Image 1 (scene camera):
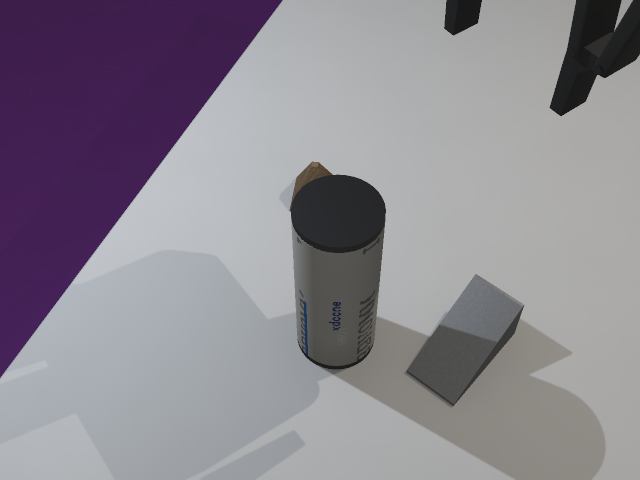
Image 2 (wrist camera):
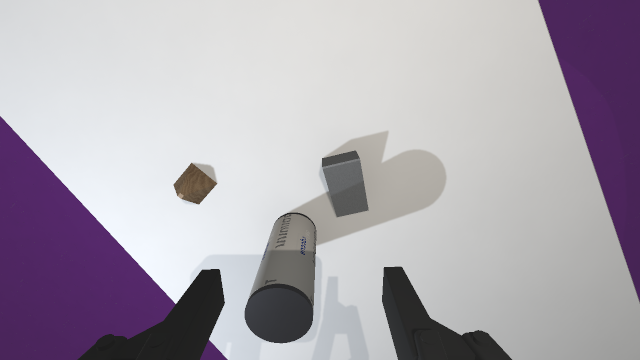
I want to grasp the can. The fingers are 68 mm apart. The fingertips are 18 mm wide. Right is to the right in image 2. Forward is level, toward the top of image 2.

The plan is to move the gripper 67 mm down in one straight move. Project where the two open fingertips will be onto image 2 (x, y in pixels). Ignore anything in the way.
[256, 217] and [362, 216]

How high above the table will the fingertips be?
144 mm

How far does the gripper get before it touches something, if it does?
All the way

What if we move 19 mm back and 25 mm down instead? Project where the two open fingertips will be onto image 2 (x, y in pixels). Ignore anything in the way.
[241, 285] and [370, 284]

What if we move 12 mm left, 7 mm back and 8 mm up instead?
[189, 315] and [356, 313]
